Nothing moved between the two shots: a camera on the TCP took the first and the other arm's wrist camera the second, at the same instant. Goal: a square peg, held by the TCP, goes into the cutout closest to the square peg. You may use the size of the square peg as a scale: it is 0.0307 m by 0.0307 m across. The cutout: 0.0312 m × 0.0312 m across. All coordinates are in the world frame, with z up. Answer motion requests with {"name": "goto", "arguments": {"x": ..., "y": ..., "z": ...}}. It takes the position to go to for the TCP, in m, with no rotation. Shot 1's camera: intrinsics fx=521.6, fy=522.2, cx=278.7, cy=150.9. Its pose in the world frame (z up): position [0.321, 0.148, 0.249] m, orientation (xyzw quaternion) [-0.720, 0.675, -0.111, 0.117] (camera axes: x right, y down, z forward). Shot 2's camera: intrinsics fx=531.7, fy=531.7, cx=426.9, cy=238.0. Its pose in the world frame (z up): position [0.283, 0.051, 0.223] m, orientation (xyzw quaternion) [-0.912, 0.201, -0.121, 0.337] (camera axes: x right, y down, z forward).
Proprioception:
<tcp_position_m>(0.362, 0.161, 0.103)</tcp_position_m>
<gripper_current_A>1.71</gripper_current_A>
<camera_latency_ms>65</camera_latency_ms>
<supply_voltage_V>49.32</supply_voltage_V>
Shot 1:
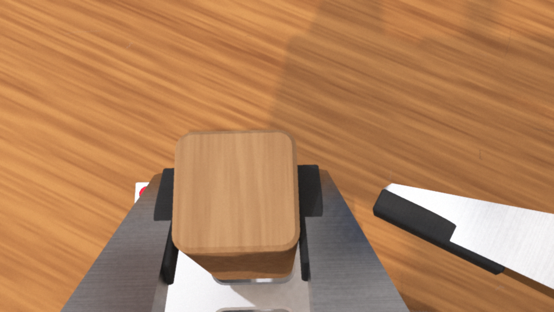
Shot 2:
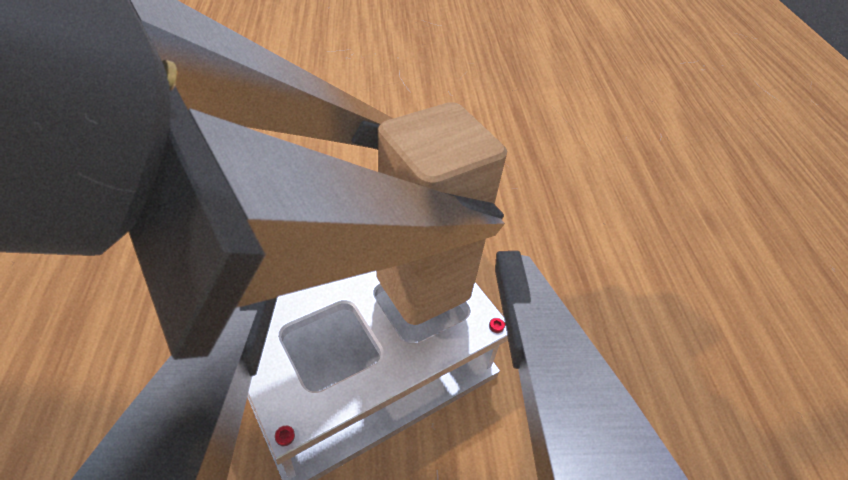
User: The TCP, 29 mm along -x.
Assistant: {"name": "goto", "arguments": {"x": 0.333, "y": 0.161, "z": 0.103}}
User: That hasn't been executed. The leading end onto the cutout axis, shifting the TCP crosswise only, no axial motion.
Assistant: {"name": "goto", "arguments": {"x": 0.362, "y": 0.161, "z": 0.103}}
